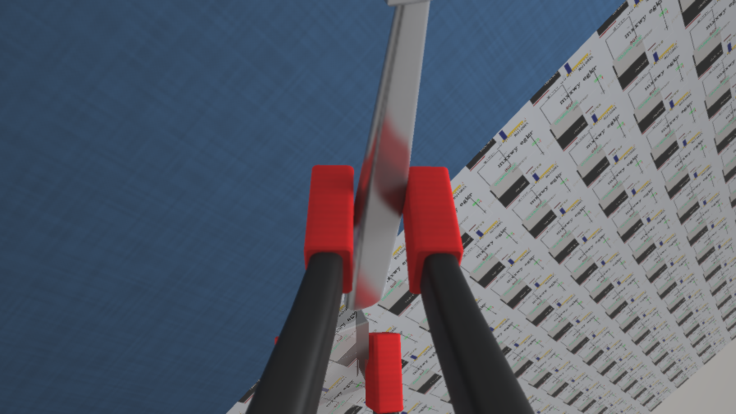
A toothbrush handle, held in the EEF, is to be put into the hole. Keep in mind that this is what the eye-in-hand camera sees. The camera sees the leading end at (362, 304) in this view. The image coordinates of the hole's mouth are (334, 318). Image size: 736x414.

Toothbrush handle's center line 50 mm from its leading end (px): (379, 203)
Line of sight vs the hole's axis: 37 deg
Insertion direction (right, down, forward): [0.00, 0.76, 0.66]
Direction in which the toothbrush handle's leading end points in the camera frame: [-0.09, 0.62, 0.78]
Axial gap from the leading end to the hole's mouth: 8 mm
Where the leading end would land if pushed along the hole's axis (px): (363, 321)
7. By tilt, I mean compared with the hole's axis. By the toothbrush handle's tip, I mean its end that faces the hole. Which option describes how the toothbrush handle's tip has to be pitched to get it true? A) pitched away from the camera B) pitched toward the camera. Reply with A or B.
B
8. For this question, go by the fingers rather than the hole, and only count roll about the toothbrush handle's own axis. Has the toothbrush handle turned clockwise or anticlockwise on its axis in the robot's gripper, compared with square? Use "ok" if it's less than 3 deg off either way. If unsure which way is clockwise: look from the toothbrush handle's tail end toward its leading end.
Anticlockwise
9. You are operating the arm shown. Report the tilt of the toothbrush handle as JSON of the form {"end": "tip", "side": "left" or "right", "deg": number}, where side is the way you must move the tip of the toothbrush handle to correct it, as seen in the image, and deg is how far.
{"end": "tip", "side": "right", "deg": 4}
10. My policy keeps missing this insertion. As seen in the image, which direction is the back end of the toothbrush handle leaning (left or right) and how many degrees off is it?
Right, 4 degrees
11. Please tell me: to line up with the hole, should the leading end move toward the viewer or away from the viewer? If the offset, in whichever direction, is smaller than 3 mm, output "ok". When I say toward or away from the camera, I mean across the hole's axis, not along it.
ok
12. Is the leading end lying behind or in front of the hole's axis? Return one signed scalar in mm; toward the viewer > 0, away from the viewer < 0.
+2
